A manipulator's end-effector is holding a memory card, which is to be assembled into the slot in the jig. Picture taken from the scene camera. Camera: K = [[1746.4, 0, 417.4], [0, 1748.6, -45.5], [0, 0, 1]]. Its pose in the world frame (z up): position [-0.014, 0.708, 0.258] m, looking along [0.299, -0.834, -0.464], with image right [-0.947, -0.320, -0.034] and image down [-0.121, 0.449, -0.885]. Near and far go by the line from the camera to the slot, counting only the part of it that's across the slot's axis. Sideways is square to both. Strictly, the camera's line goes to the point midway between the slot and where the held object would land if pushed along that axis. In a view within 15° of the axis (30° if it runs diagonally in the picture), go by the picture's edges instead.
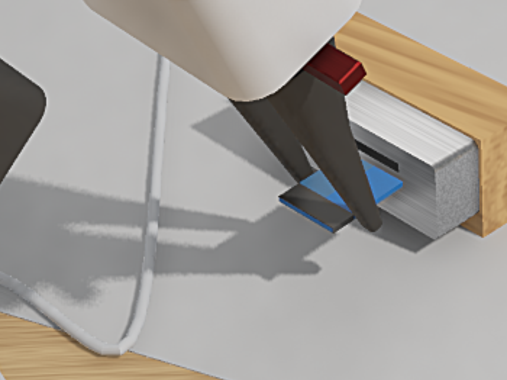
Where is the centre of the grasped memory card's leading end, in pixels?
[375, 168]
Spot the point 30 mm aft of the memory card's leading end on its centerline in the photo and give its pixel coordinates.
[309, 211]
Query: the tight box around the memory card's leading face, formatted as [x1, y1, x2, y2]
[348, 151, 403, 186]
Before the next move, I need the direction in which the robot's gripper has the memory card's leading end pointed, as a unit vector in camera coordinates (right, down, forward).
[0.67, -0.37, 0.65]
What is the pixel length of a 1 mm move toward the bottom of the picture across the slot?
3.1
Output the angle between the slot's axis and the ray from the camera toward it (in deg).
57 degrees
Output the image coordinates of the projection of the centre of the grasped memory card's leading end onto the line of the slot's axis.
[354, 162]
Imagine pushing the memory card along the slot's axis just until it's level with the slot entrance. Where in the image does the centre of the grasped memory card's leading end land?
[392, 159]
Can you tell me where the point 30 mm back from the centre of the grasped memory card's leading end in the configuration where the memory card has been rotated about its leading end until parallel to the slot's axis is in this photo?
[304, 209]
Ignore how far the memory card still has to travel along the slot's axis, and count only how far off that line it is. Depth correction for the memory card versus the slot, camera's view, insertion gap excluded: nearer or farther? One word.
farther
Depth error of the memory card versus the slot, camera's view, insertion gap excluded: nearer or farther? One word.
nearer
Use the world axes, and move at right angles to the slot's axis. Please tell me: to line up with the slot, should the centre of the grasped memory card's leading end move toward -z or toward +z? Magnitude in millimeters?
-z, 2 mm
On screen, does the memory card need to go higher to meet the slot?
Yes
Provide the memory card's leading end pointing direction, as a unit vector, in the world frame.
[-0.39, -0.92, 0.00]
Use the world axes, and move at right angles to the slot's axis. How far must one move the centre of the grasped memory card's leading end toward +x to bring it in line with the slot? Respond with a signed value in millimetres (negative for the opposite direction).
9
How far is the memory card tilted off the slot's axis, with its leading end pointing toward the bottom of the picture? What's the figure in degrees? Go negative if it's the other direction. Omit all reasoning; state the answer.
-3
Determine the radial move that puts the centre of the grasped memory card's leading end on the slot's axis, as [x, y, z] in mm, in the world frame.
[9.0, -4.7, -2.4]
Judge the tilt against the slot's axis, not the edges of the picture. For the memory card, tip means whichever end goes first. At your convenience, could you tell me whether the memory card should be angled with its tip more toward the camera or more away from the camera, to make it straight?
Toward
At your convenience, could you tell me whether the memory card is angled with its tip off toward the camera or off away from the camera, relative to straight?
Away
